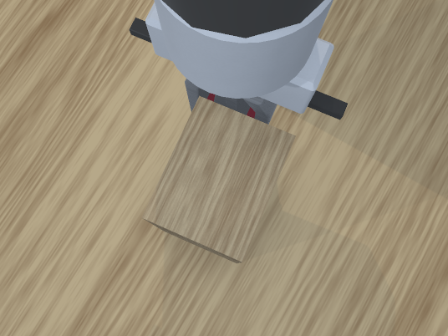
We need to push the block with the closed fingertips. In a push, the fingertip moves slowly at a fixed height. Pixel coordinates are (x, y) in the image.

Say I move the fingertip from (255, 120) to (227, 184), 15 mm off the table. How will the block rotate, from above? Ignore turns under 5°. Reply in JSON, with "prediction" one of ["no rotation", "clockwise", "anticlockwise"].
{"prediction": "no rotation"}
